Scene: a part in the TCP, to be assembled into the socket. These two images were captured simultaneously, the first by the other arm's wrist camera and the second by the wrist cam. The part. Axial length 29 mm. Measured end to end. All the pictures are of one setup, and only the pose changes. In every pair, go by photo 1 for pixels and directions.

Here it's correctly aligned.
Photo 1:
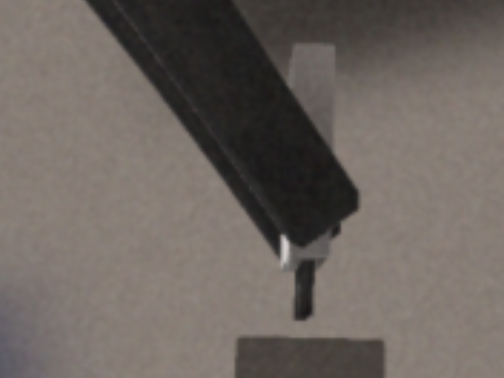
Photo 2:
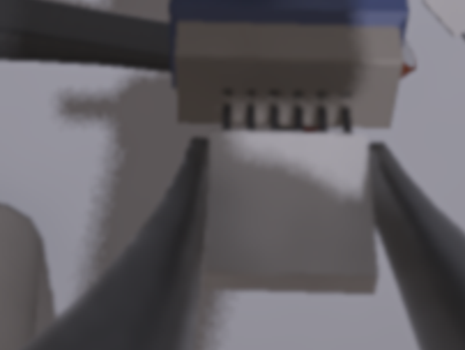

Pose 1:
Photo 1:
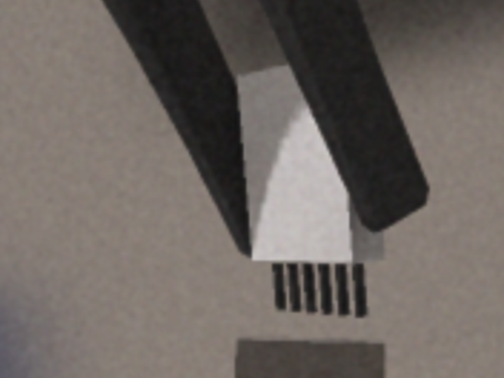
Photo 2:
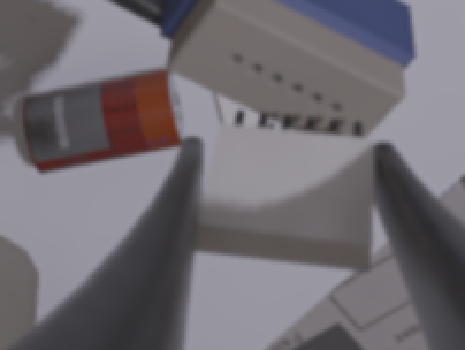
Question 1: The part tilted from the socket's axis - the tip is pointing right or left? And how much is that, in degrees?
Right, 6 degrees
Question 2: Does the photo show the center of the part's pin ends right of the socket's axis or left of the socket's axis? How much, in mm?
Right, 2 mm
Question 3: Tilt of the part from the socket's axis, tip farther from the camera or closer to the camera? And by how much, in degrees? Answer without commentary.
Farther, 8 degrees
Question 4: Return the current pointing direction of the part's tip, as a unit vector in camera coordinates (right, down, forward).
[0.09, 0.99, 0.12]
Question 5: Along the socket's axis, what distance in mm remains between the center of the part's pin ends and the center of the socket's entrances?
3 mm

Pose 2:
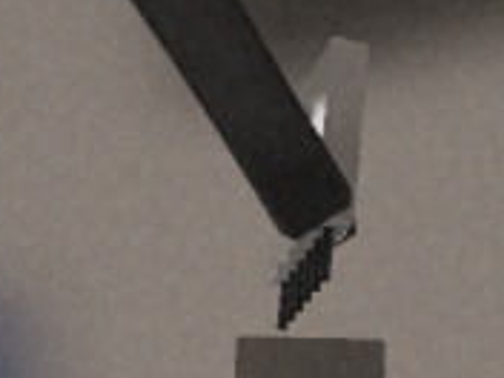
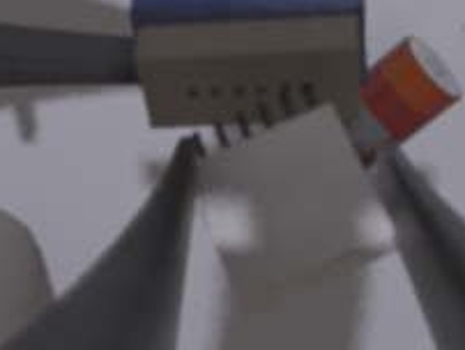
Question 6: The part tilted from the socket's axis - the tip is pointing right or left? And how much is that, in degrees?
Left, 4 degrees
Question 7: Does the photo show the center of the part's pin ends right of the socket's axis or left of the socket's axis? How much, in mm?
0 mm
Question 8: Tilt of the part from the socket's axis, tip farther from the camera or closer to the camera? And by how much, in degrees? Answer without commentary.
Closer, 18 degrees
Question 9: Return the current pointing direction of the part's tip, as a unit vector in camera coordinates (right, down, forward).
[-0.11, 0.94, -0.33]
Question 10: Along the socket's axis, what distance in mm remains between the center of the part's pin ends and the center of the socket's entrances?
4 mm
